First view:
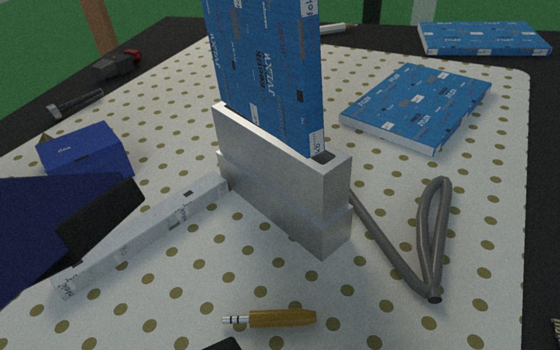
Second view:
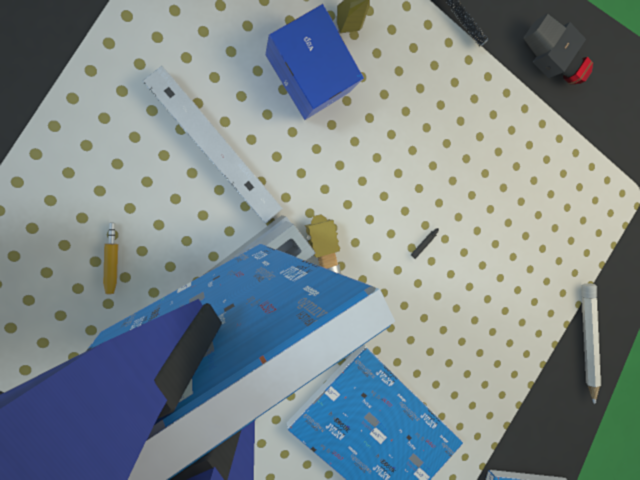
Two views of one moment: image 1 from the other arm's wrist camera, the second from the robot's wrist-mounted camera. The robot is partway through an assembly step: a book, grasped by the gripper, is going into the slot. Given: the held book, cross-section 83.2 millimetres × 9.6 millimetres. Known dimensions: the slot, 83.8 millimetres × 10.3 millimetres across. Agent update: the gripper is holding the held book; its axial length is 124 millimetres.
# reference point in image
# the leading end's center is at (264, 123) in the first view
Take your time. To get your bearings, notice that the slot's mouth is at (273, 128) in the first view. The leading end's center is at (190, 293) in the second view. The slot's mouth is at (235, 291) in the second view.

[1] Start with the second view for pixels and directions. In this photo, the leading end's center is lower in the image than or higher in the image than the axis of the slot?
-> higher
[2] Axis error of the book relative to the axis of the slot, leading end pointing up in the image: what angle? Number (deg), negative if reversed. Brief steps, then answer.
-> Leading end at (190, 293)
50 mm back along its center line: (190, 320)
If it were straight, that would be at (171, 326)
The difference has a component of 4.5 px up in the image
At about 2.77 px/mm, that's 4.5 / 2.77 = 1.6 mm
Its back end leans asin(1.6 / 50) = 2° that way, so its leading end points down in the image
Answer: -2
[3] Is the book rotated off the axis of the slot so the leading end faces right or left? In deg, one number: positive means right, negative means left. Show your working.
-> Leading end at (190, 293)
50 mm back along its center line: (190, 320)
If it were straight, that would be at (171, 326)
The difference has a component of 18.7 px right
At about 3.01 px/mm, that's 18.7 / 3.01 = 6.2 mm
Its back end leans asin(6.2 / 50) = 7° that way, so its leading end points left
Answer: -7
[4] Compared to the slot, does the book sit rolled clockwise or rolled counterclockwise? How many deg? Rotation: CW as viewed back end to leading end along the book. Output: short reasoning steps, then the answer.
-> Across its leading end, its midline runs from (105, 340) to (264, 251)
Matched to the slot, that would run from (115, 351) to (257, 240)
So it's rolled about 10° clockwise
Answer: clockwise, 10°
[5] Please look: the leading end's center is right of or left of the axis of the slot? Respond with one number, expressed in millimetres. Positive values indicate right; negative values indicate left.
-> -21.2
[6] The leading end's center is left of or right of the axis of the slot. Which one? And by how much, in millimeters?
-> left, 21.2 mm
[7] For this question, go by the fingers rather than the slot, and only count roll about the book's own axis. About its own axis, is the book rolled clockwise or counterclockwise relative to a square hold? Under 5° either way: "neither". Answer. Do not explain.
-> neither
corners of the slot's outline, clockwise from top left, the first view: (222, 105), (235, 99), (337, 156), (322, 165)
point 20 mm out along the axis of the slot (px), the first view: (270, 95)
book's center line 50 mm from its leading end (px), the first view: (249, 11)
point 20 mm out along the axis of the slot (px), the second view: (235, 301)
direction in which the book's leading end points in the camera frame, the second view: [-0.33, -0.06, 0.94]
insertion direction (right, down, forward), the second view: [-0.21, -0.10, 0.97]
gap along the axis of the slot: 17.2 mm
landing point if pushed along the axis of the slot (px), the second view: (194, 285)
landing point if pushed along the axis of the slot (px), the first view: (267, 151)
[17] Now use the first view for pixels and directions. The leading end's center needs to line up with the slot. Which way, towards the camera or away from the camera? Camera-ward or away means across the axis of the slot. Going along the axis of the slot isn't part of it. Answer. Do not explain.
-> away
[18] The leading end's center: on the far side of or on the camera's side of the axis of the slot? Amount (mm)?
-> camera's side, 21.2 mm
